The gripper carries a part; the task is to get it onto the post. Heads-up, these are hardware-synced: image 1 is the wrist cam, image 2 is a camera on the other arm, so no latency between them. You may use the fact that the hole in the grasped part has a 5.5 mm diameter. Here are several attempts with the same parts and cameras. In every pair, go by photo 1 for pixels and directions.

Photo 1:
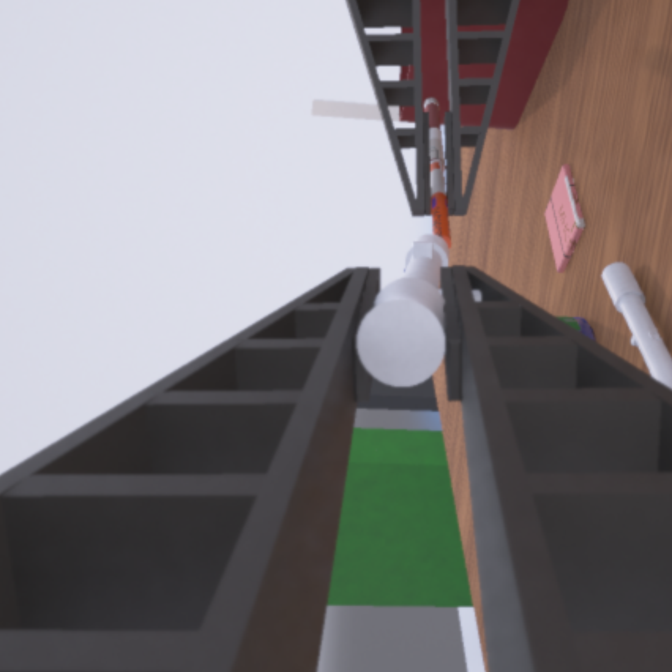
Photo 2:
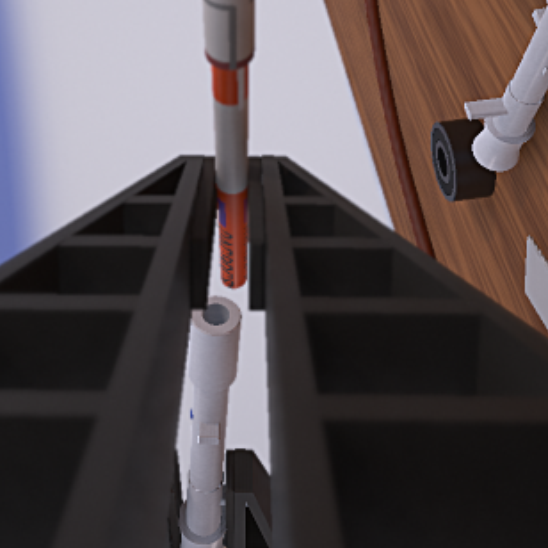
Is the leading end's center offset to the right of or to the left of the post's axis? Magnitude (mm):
left, 4 mm

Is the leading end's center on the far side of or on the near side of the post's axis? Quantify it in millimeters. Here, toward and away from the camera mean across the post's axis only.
near side, 3 mm

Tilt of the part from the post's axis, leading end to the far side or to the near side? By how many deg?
far side, 19.0°

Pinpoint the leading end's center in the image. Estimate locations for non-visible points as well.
(429, 253)

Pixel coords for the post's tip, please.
(442, 244)

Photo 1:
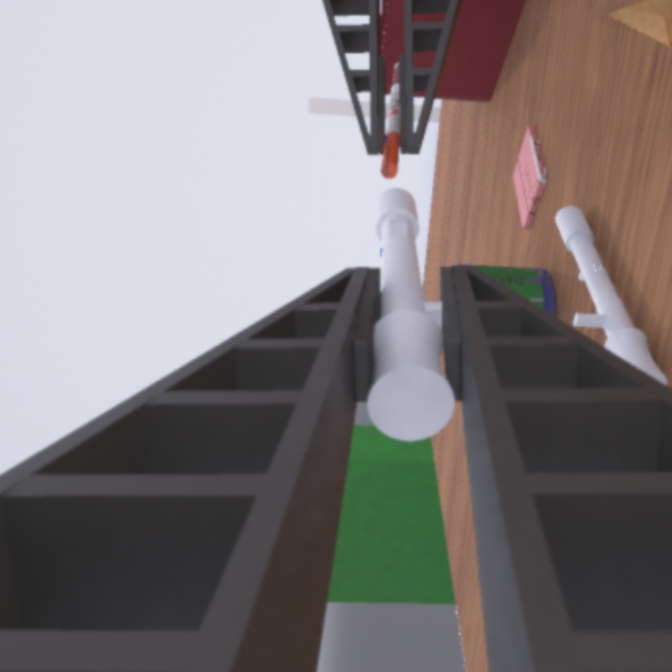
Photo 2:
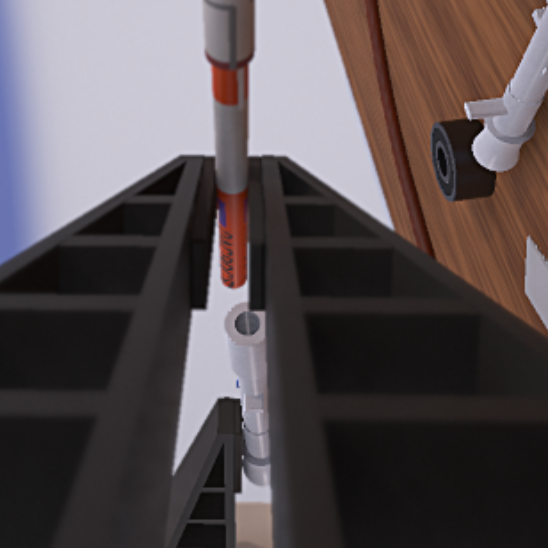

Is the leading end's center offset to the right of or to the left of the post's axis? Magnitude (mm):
right, 3 mm

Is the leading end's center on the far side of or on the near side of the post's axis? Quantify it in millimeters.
far side, 1 mm

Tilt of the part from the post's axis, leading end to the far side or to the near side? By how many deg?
far side, 3.8°

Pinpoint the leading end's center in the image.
(396, 206)

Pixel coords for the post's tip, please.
(389, 171)
